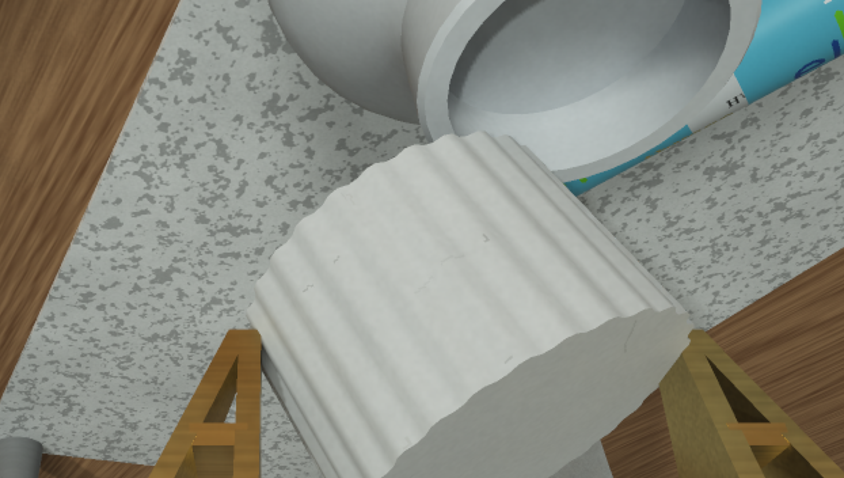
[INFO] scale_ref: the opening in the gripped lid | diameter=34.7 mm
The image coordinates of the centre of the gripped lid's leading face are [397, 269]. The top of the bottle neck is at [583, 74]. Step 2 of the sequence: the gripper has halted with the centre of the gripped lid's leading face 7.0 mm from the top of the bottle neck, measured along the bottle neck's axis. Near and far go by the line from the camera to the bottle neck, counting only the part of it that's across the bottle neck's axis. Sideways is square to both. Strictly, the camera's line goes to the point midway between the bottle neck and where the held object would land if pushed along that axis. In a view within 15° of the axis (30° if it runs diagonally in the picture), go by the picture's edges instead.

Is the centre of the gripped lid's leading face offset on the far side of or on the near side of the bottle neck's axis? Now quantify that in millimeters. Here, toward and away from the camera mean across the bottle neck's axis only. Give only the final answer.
far side, 12.0 mm
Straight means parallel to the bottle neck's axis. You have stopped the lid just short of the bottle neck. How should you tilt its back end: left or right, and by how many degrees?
Left, 20°
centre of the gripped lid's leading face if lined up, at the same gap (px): [606, 124]
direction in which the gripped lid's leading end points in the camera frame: [-0.44, -0.73, 0.52]
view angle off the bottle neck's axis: 46°
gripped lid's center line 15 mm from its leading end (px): [470, 369]
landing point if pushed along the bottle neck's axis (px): [387, 223]
